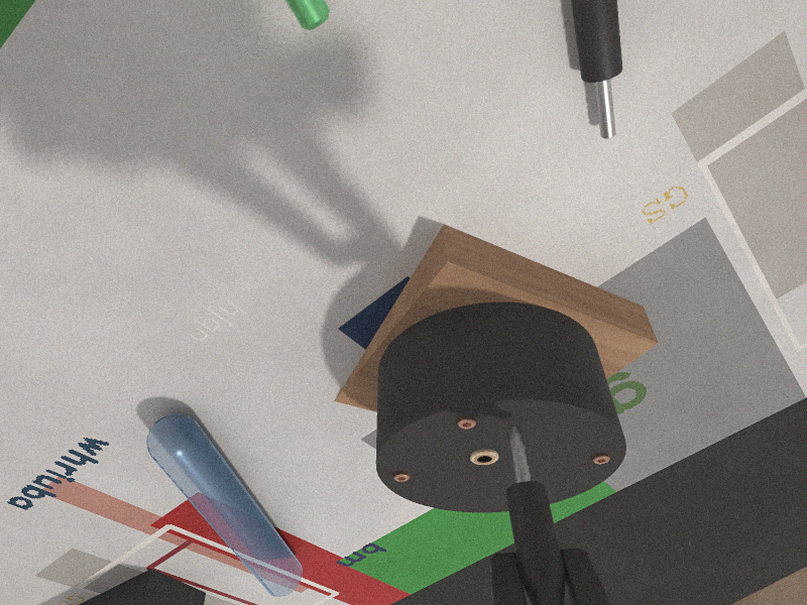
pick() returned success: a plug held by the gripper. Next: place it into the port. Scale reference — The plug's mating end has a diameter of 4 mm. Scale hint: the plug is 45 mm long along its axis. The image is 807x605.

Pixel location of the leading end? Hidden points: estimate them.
(513, 428)

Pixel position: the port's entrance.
(484, 459)

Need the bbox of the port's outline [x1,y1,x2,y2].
[476, 455, 492, 462]

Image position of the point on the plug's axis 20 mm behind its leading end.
(527, 498)

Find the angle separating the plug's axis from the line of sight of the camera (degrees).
59.8

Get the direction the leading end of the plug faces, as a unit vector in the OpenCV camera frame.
[-0.03, -0.71, 0.70]

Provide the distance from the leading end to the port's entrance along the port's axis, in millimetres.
2.4

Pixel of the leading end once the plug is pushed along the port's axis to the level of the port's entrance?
(512, 420)

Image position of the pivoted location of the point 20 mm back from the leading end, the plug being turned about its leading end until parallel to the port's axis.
(525, 499)

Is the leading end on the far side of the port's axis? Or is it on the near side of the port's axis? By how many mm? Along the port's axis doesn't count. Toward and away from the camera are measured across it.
22.2 mm to the near side

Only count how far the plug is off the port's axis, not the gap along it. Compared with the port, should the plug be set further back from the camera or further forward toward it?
Further back

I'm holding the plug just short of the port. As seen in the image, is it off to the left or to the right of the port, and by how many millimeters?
To the right, 9.6 mm

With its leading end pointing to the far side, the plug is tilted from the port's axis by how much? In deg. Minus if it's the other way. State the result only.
+2.1

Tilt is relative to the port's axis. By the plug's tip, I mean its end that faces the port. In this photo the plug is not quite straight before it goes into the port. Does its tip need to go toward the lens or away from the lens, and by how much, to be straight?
Toward the lens, 2.1°
